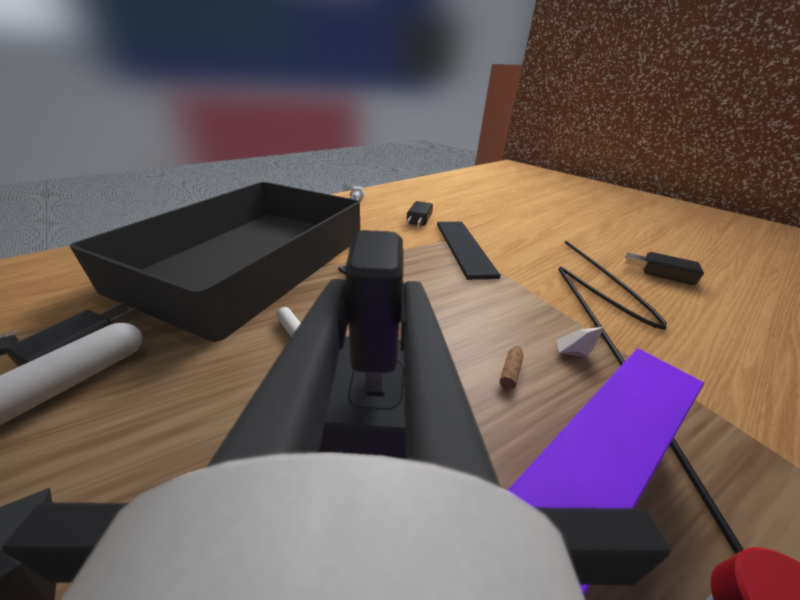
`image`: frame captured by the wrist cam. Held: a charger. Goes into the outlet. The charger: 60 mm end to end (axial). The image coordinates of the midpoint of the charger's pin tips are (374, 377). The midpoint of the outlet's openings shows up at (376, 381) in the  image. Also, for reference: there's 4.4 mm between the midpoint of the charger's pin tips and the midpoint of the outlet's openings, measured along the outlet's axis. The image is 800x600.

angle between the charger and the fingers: 84.4°
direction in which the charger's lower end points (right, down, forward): [-0.06, 0.78, 0.62]
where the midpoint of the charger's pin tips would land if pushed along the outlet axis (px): (374, 384)
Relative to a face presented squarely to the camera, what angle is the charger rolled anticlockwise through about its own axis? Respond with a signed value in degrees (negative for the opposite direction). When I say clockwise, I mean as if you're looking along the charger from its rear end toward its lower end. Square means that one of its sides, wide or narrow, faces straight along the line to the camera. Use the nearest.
-2.8
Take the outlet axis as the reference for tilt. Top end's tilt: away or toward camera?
toward
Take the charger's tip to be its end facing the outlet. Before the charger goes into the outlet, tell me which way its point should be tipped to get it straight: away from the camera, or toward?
Toward
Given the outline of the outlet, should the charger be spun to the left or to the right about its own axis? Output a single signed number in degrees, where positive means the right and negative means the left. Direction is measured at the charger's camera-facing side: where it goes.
-2.9
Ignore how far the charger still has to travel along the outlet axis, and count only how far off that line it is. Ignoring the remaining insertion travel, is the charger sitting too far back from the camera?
No.
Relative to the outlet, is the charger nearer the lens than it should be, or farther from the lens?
Nearer
